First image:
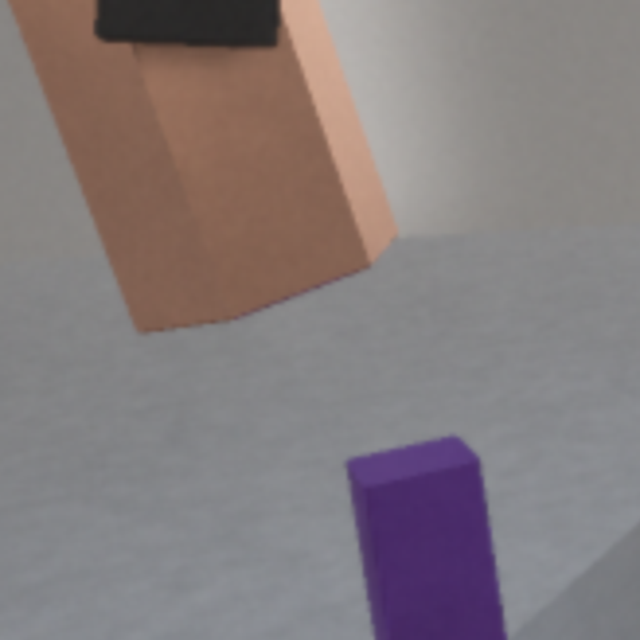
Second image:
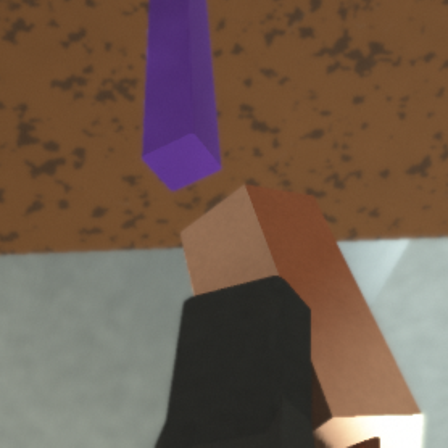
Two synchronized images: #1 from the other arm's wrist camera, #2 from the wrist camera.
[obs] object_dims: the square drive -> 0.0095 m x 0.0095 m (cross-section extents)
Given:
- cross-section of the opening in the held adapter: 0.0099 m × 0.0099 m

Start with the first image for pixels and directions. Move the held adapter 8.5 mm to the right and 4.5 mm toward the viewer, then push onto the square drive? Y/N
No. Tilt the held adapter's rear end 10° to the right, pivoting on its leading end. Turn it 23° anticlockwise, as seen from its rear end. Then make that move, and push it straight on.
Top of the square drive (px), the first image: (411, 459)
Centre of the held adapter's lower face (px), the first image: (273, 283)
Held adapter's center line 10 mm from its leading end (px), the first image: (231, 168)
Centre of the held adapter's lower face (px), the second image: (251, 239)
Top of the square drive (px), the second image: (182, 163)
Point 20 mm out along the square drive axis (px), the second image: (184, 266)
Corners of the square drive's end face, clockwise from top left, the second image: (140, 157), (193, 132), (222, 168), (172, 192)
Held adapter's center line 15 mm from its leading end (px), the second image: (281, 324)
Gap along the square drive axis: 15.6 mm
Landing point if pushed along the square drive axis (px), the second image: (242, 163)
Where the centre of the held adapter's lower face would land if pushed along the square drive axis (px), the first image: (304, 466)
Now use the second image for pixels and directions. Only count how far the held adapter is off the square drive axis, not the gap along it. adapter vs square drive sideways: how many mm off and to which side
9.5 mm, right
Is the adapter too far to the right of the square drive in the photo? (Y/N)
Y
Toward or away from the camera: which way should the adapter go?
Toward the camera
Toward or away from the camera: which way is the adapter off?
Away from the camera
